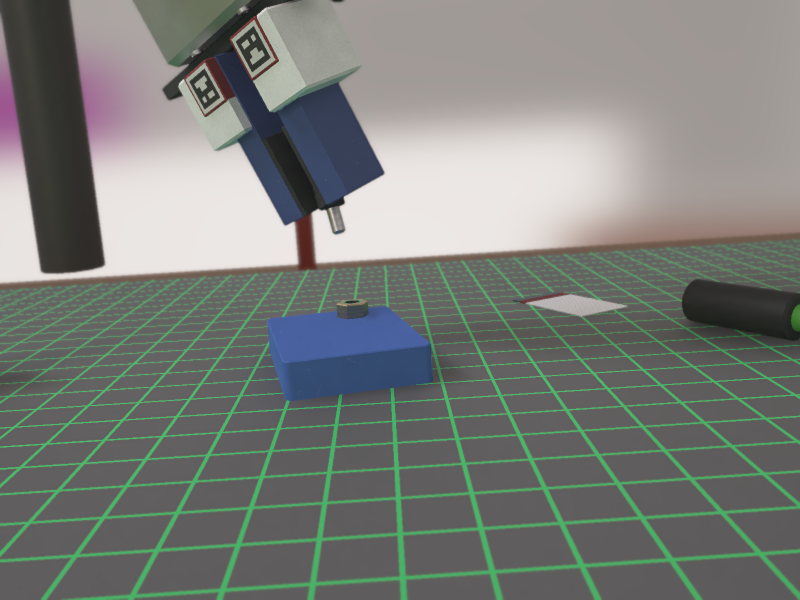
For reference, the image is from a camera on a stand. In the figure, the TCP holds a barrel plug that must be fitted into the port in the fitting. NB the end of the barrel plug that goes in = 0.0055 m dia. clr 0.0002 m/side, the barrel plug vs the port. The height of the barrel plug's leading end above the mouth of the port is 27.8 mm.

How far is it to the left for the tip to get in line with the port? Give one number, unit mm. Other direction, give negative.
-3
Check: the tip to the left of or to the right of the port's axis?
left
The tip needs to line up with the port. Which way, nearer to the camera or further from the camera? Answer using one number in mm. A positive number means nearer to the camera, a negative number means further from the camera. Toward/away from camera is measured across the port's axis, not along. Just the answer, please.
-1
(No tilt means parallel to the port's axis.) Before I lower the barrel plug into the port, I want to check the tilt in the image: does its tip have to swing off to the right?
No
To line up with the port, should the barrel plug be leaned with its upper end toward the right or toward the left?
Its upper end should be leaned toward the right.
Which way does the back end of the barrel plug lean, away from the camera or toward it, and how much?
Away from the camera, 15 degrees.
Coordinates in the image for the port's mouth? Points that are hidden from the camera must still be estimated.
(352, 301)
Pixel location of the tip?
(339, 233)
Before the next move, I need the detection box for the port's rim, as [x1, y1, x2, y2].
[344, 300, 359, 303]
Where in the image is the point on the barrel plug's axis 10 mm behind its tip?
(332, 208)
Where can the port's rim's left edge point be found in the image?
(344, 302)
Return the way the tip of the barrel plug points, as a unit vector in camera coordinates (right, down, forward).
[0.27, 0.96, -0.05]
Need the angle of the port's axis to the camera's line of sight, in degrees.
79
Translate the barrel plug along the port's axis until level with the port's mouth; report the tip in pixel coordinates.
(344, 303)
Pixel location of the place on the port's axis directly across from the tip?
(347, 232)
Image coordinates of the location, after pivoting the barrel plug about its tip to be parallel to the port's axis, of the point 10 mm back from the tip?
(337, 207)
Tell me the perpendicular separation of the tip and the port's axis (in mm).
3
